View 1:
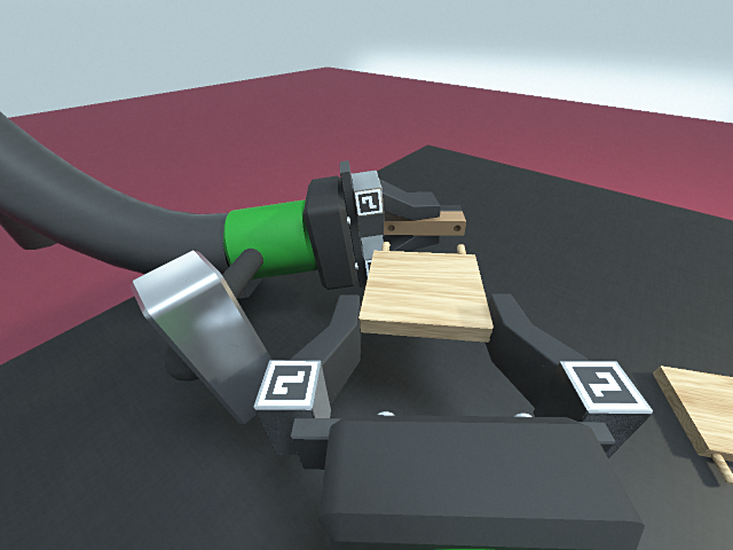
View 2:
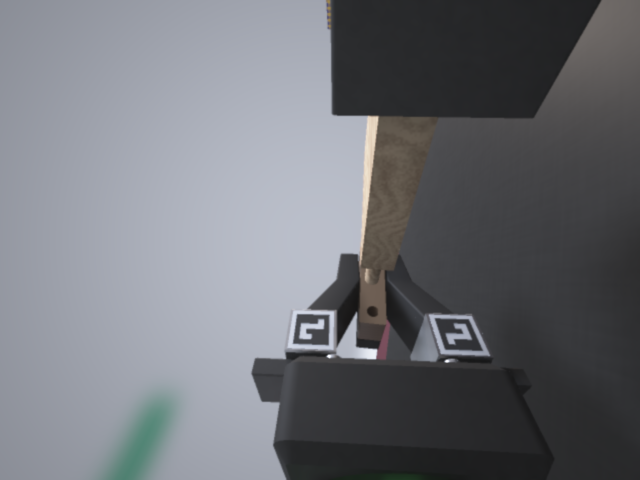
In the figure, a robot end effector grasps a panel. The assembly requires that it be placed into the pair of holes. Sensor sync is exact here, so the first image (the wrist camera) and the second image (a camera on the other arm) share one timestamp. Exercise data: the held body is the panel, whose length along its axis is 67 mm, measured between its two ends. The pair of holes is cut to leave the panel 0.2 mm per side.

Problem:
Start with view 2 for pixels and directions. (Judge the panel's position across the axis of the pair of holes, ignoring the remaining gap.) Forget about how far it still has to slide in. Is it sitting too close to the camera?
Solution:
Yes

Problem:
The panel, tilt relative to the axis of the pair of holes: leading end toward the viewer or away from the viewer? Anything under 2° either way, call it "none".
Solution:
Away

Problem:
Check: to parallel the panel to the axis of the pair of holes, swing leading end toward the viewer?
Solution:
Yes

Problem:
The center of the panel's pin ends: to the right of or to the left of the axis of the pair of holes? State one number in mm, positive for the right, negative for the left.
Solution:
-2.6

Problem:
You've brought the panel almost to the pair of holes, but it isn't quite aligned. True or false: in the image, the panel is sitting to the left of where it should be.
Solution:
True
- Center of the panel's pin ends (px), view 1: (422, 245)
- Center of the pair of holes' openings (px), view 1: (423, 228)
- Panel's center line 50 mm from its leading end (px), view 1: (423, 303)
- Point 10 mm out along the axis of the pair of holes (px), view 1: (425, 236)
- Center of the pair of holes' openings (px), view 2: (372, 268)
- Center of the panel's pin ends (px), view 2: (371, 230)
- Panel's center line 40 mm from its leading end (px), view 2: (387, 126)
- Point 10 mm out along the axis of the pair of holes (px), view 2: (375, 253)
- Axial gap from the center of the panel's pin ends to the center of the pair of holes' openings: 26.2 mm
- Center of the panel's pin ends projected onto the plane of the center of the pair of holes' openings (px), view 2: (365, 272)
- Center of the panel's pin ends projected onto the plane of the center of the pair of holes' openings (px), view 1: (420, 224)
